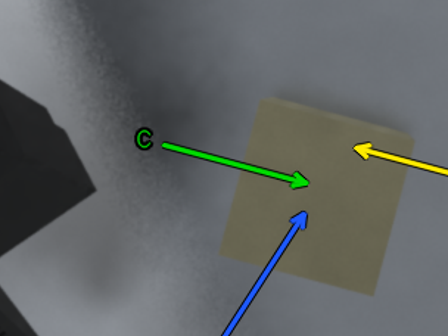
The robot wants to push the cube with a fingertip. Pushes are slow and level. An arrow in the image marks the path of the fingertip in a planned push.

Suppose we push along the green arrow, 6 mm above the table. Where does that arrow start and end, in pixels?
From [164, 145] to [305, 183]

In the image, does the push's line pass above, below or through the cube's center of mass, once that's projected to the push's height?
Through it

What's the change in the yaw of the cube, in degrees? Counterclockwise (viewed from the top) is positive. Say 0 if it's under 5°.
0
